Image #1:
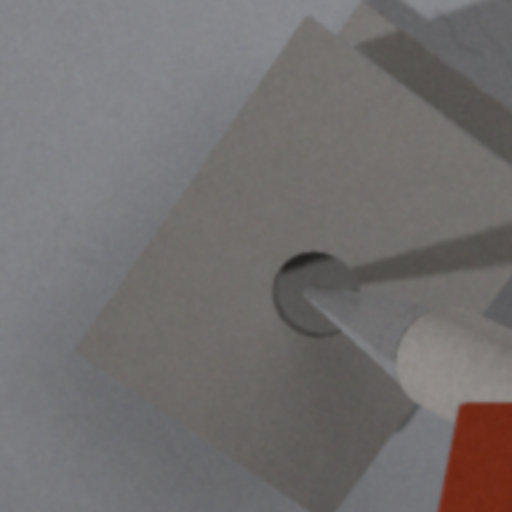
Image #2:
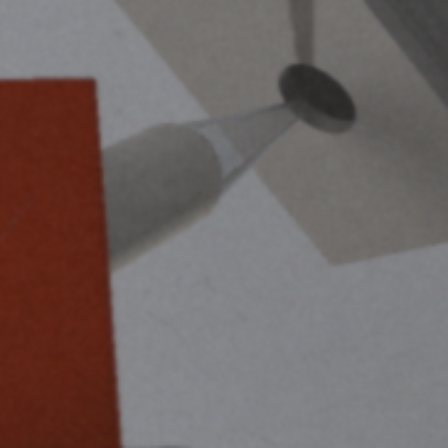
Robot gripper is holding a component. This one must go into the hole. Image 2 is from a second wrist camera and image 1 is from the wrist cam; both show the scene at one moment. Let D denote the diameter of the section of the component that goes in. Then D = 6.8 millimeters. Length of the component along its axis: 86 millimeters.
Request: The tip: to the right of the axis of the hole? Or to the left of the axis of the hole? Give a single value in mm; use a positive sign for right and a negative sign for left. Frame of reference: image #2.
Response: -0.6

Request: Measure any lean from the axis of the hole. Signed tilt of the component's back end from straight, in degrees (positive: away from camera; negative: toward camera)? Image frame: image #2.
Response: -32.7°

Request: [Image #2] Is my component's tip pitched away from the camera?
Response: Yes.

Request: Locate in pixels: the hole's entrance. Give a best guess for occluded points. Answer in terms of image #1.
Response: (316,295)

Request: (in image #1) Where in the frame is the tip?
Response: (311,291)

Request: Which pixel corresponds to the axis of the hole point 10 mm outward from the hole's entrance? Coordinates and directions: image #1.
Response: (289,322)

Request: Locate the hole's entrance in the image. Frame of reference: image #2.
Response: (316,99)

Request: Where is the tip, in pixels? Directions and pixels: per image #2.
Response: (299,108)

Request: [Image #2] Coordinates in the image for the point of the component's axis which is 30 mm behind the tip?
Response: (141,192)

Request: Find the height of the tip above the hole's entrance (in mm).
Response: 1.6 mm

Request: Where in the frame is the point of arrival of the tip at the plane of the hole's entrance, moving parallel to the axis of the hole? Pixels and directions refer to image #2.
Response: (310,95)

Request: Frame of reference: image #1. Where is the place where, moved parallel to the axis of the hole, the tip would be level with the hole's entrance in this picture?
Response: (315,287)
